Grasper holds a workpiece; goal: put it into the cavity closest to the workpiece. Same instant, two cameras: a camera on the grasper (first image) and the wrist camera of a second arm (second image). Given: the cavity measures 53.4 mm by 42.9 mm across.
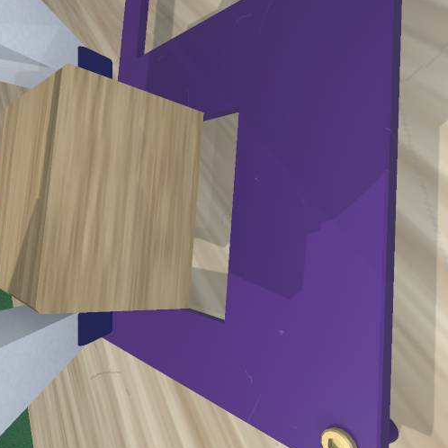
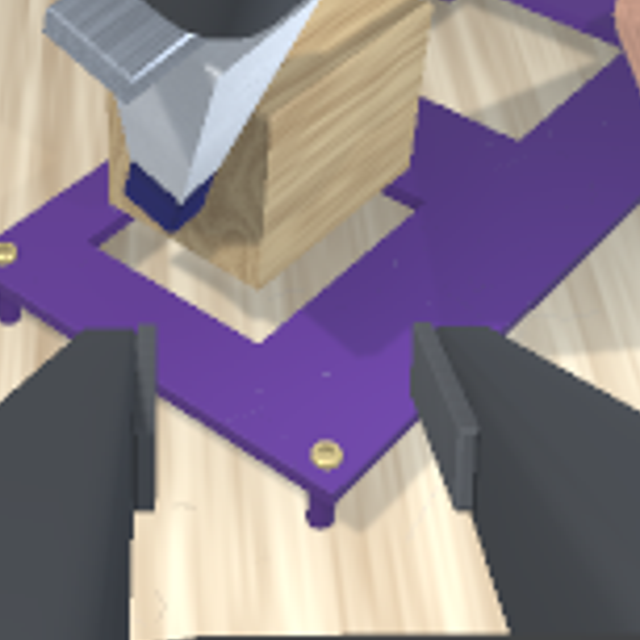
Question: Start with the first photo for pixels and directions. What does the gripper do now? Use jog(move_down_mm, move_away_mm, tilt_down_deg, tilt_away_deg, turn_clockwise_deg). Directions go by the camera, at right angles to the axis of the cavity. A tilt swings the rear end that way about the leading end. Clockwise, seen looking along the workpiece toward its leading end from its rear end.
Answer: jog(-0.1, 0.2, 0, 1, 0)
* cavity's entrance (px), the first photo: (170, 210)
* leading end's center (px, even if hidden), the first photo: (148, 208)
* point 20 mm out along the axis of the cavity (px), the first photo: (115, 202)
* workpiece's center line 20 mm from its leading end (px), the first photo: (88, 198)
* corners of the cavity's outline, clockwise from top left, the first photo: (134, 134), (239, 106), (224, 323), (119, 288)
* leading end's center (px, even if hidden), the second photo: (260, 188)
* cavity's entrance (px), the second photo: (258, 221)
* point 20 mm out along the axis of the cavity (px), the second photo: (262, 140)
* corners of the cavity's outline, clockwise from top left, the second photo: (86, 241), (258, 116), (426, 201), (258, 344)
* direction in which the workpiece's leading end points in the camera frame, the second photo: [-0.01, 0.74, 0.68]
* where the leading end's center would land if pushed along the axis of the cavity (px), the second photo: (259, 221)
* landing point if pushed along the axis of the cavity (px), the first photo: (170, 211)
